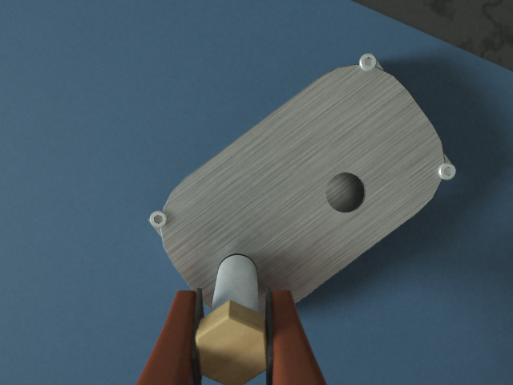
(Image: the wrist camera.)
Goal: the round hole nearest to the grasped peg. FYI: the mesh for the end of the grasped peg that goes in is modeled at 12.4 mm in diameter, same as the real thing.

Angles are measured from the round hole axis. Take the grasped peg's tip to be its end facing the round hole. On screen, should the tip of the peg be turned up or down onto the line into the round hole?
down
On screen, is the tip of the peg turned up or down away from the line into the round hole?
up
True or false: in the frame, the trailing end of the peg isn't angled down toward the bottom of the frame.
False
